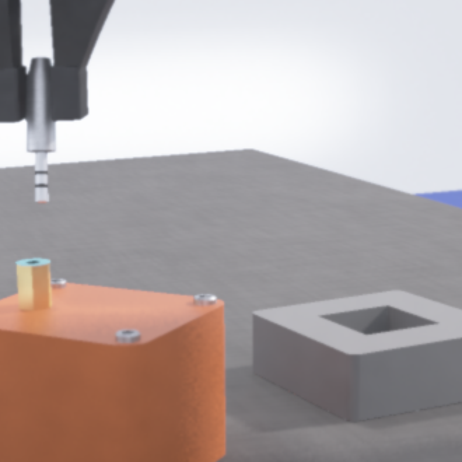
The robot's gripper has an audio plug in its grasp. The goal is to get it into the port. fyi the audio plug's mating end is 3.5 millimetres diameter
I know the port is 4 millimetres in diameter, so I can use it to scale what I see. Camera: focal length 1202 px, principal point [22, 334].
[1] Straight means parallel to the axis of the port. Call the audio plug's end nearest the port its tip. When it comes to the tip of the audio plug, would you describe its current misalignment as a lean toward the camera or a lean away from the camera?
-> Toward
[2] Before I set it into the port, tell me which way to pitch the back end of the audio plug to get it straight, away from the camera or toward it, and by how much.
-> Toward the camera by 13°
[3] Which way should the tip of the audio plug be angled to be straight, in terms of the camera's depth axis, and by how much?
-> Away from the camera, 13°
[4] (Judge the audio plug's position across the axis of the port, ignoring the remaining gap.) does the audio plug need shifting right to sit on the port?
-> no
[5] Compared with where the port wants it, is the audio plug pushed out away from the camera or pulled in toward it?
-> Pulled in
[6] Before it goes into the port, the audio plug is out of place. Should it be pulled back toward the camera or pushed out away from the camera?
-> Pushed out
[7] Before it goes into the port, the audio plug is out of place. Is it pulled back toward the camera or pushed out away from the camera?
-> Pulled back
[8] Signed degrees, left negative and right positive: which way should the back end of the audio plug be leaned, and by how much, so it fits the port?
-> -3°
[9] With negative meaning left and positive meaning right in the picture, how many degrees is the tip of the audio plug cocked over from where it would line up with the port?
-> -3°
